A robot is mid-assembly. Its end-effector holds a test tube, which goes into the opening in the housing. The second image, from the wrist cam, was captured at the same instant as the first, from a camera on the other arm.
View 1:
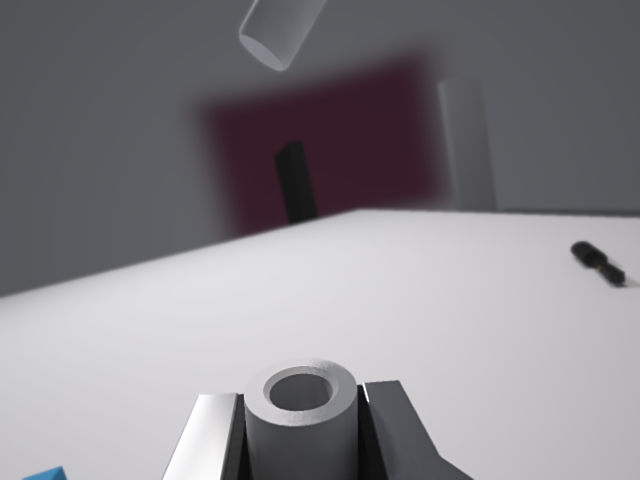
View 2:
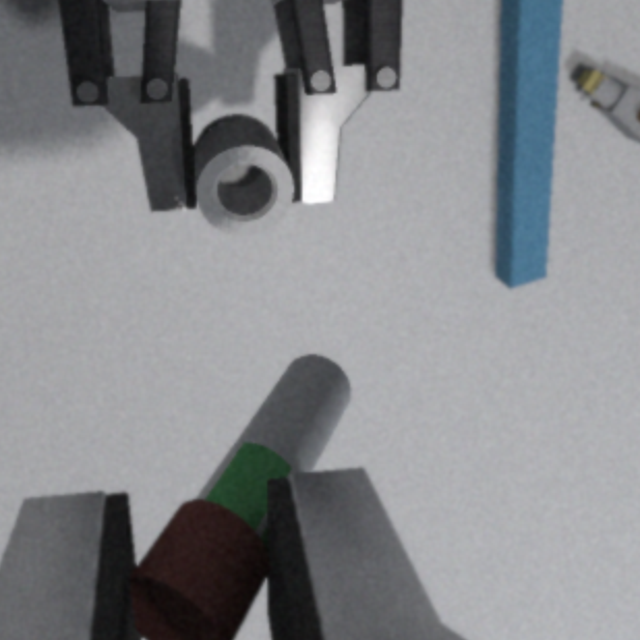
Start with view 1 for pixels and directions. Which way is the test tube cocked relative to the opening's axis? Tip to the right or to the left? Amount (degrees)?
33.4° left

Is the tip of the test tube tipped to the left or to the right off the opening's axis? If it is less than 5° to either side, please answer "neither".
left

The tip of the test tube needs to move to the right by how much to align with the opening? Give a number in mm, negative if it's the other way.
4.2

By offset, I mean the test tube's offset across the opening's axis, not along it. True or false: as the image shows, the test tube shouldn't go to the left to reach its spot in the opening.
True

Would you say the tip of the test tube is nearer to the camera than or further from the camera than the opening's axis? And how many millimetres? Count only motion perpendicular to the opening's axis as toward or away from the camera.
2.8 mm further

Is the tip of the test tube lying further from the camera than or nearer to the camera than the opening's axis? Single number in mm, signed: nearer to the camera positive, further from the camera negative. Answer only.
-2.8
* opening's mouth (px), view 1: (301, 386)
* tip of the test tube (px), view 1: (261, 53)
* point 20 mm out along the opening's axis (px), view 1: (296, 288)
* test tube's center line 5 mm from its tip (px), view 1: (276, 28)
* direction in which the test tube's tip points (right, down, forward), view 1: [-0.52, 0.85, 0.08]
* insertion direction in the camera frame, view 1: [0.03, 0.99, 0.16]
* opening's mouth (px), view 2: (245, 192)
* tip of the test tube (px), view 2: (320, 380)
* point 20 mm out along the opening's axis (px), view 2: (255, 232)
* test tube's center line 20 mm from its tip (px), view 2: (259, 480)
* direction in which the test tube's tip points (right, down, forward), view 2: [0.46, -0.38, 0.80]
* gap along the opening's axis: 62.2 mm
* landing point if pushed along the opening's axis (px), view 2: (264, 201)
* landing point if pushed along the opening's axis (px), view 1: (279, 380)

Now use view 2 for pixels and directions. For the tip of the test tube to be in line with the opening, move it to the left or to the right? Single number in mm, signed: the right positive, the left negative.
-3.6
